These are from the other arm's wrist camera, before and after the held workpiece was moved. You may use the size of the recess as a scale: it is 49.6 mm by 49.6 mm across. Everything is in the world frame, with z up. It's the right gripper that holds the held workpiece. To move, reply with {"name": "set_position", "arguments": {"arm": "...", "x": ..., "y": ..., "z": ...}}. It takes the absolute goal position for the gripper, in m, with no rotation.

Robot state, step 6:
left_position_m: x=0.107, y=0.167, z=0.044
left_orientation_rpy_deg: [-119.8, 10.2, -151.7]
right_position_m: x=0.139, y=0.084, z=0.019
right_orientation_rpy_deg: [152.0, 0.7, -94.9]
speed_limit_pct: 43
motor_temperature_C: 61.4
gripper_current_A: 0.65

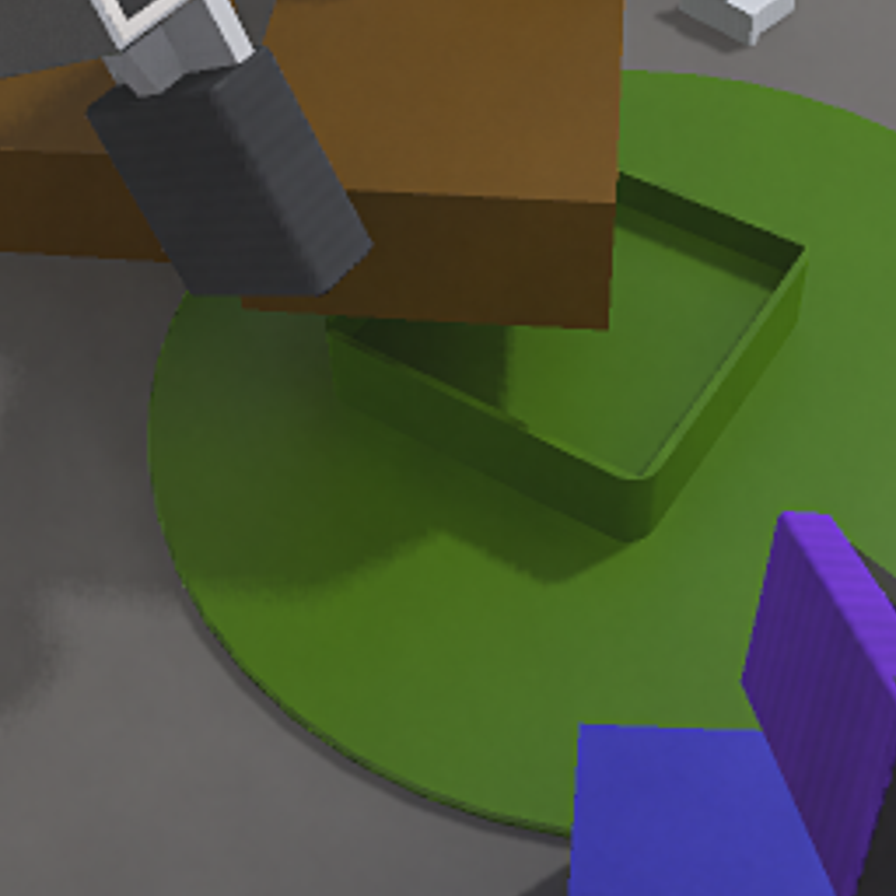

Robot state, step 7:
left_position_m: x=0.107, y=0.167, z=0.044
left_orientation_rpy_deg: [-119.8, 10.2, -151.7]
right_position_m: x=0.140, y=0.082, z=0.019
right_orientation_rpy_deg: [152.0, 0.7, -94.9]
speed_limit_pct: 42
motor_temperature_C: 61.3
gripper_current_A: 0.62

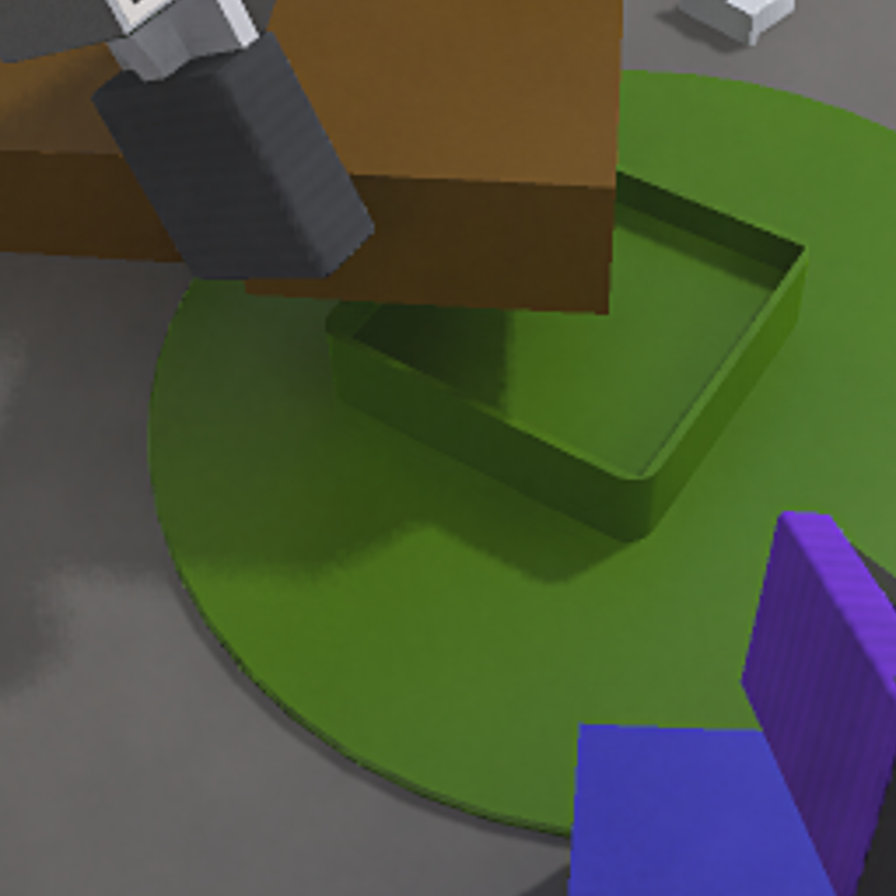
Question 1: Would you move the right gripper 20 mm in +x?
{"name": "set_position", "arguments": {"arm": "right", "x": 0.160, "y": 0.082, "z": 0.019}}
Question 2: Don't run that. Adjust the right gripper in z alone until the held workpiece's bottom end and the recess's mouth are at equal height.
{"name": "set_position", "arguments": {"arm": "right", "x": 0.140, "y": 0.082, "z": 0.007}}
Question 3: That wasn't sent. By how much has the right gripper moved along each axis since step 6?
x=0.001, y=-0.002, z=0.000
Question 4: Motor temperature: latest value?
61.3 C
